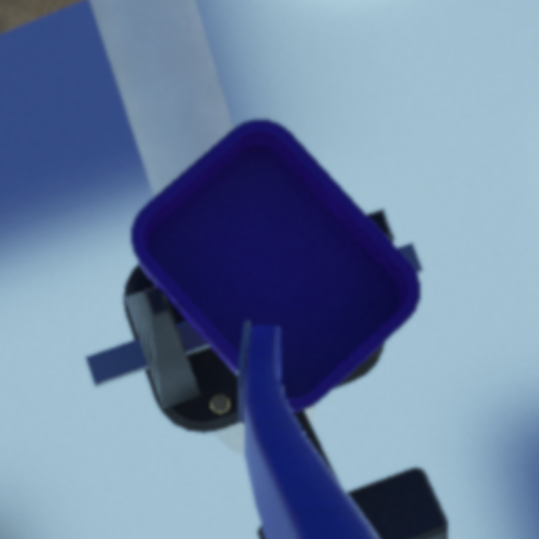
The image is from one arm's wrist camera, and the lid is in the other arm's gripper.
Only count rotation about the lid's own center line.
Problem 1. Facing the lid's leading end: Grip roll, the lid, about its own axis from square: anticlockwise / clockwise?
Anticlockwise
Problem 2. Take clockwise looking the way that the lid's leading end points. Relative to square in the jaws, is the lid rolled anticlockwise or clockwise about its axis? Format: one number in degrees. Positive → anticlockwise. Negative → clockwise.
-22
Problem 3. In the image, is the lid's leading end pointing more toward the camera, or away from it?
Toward
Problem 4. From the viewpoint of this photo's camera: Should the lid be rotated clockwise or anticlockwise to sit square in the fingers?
Clockwise
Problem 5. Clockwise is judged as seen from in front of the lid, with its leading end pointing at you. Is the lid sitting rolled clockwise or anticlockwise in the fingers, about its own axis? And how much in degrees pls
22 deg anticlockwise
